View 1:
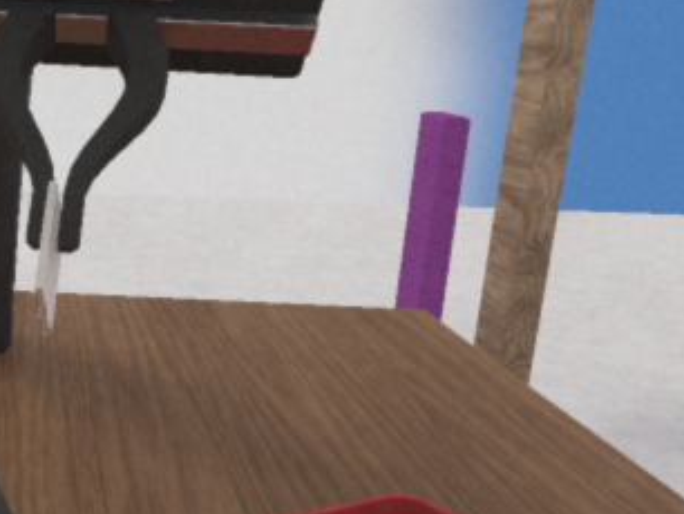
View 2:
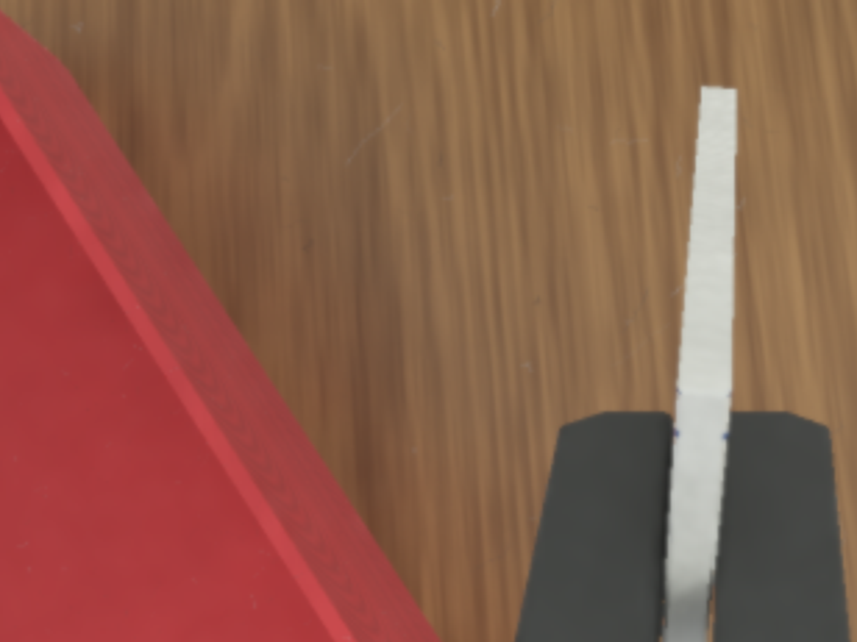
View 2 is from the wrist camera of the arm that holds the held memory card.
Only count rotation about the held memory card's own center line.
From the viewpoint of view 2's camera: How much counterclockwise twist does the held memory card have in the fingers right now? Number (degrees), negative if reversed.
-5

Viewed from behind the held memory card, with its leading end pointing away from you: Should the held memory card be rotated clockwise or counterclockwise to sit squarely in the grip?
Counterclockwise

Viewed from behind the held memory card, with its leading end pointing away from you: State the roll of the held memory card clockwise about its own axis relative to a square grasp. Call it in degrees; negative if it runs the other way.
5

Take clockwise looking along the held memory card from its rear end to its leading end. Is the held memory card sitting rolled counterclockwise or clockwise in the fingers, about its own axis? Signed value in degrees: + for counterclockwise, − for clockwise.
-5

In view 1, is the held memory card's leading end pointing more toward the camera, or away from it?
Toward
